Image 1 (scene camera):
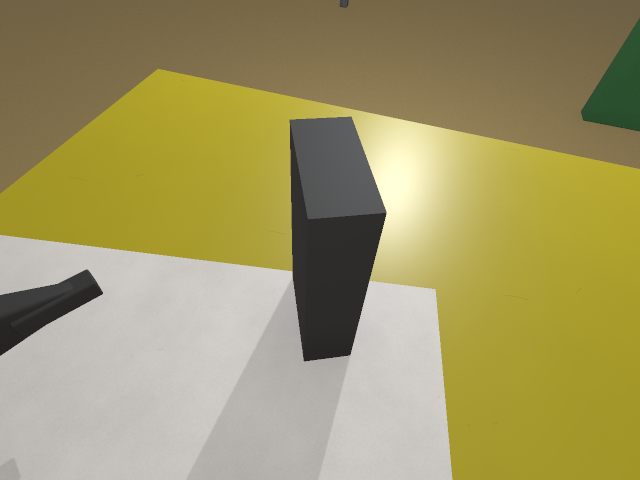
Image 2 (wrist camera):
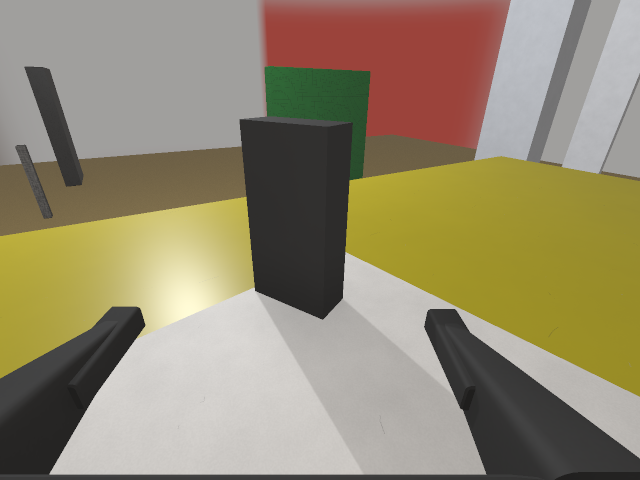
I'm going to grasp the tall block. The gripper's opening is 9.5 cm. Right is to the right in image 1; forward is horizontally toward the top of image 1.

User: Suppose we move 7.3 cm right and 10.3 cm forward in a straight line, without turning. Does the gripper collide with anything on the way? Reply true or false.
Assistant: true
